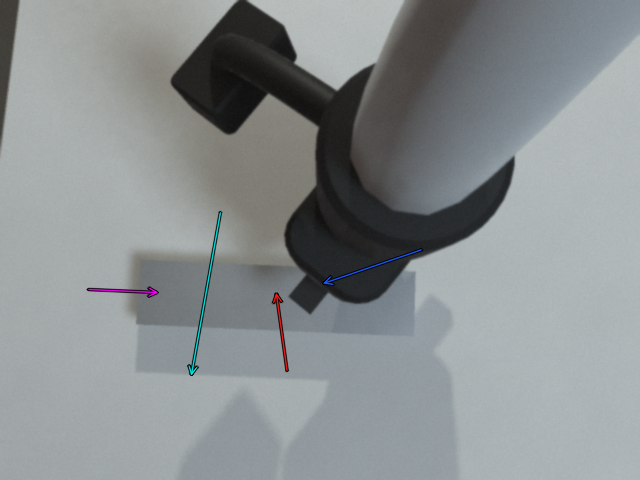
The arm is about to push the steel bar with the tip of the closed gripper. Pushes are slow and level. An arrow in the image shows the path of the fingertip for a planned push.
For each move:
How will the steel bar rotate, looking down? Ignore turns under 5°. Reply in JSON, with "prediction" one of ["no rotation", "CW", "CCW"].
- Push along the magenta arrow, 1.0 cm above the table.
{"prediction": "no rotation"}
